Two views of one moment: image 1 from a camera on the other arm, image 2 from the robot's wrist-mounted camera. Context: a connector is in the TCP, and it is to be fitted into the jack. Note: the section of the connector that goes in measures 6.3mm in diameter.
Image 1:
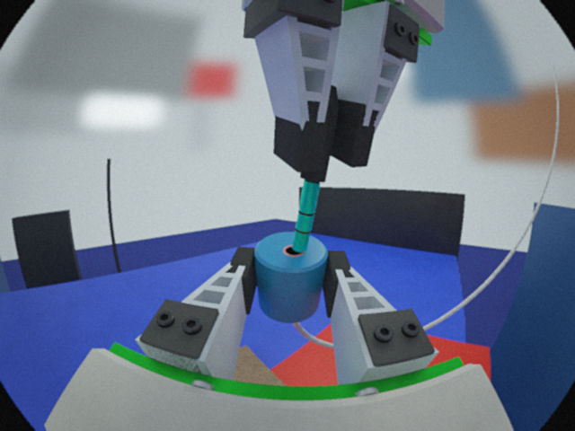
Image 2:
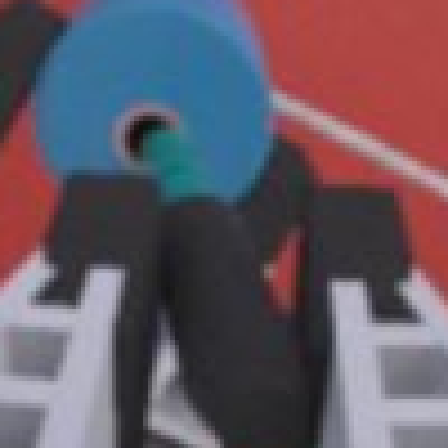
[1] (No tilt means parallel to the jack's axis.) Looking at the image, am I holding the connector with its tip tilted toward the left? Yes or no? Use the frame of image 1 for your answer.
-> Yes
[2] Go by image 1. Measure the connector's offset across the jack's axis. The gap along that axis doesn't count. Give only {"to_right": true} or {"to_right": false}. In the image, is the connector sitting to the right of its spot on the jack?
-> {"to_right": true}
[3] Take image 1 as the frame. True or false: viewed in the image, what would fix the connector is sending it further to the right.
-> False
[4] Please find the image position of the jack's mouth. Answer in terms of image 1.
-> [293, 250]
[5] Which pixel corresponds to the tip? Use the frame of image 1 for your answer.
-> [299, 250]
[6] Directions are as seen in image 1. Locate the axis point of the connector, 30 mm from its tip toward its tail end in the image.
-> [312, 179]
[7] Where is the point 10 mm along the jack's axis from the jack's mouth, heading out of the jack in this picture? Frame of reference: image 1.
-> [294, 229]
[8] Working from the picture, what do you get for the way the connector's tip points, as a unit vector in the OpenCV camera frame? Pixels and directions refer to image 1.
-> [-0.15, 0.93, 0.34]
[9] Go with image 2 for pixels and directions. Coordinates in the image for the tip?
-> [165, 148]
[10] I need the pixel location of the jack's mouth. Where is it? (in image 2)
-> [150, 139]
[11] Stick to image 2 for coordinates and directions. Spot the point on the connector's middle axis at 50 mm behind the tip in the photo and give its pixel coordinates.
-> [227, 328]
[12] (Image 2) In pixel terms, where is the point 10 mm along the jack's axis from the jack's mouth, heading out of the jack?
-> [147, 163]
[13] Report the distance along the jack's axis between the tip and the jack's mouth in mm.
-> 0.4 mm
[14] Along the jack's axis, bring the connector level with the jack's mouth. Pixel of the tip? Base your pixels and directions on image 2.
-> [165, 147]
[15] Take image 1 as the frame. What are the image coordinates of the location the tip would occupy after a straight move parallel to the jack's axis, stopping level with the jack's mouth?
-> [299, 250]
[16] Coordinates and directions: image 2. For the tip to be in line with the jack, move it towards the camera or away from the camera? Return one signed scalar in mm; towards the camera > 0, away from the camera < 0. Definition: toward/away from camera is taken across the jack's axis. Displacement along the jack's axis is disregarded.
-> 0.8
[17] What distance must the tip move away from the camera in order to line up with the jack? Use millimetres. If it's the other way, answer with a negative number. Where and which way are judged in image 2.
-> -0.8
